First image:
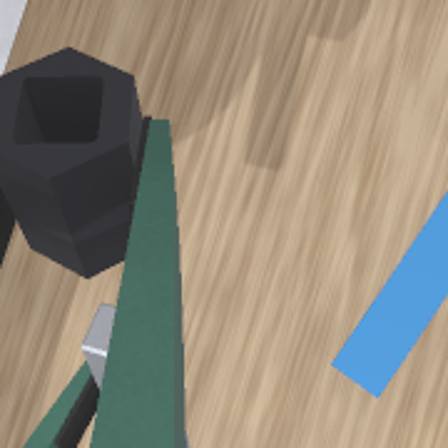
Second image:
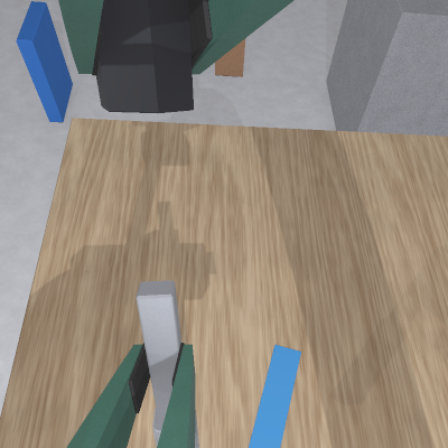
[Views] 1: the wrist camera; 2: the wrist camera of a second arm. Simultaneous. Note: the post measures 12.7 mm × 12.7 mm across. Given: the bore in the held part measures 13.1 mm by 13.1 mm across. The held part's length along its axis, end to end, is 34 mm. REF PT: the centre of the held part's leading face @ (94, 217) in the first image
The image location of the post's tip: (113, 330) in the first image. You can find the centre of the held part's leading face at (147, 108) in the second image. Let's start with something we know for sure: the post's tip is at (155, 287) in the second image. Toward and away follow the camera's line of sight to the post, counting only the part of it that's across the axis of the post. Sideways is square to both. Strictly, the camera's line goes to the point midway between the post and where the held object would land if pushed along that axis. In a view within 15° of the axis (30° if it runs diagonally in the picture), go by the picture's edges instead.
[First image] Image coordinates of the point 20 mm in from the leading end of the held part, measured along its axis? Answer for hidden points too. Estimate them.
(75, 158)
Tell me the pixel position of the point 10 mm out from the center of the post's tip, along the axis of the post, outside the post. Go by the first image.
(107, 312)
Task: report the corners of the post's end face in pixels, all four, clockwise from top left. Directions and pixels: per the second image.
(141, 281), (172, 280), (170, 294), (138, 295)
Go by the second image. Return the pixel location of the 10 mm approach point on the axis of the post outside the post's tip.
(151, 261)
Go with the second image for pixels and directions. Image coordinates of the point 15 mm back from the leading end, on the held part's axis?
(139, 39)
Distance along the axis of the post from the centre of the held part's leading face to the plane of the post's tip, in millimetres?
54 mm
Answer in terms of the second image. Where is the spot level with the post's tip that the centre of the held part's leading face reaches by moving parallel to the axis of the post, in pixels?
(169, 287)
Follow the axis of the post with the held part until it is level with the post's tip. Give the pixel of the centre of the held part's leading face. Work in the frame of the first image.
(131, 337)
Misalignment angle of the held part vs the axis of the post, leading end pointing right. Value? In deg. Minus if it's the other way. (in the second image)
-1
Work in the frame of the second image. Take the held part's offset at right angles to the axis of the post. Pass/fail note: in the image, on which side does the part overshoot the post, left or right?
Right
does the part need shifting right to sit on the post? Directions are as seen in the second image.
no
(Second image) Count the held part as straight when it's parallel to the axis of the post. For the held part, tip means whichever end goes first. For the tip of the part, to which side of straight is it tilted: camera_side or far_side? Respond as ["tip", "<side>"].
["tip", "far_side"]
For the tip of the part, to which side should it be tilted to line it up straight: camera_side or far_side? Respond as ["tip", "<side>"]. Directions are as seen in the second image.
["tip", "camera_side"]
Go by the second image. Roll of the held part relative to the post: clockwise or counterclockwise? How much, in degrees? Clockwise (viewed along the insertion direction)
18° counterclockwise
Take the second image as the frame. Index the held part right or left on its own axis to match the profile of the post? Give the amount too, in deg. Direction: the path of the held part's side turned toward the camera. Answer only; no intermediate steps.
18° left
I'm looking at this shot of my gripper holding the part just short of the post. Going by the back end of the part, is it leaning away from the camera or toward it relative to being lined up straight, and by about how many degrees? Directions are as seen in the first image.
Toward the camera, 2°
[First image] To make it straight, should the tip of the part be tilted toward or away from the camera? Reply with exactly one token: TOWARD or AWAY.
TOWARD
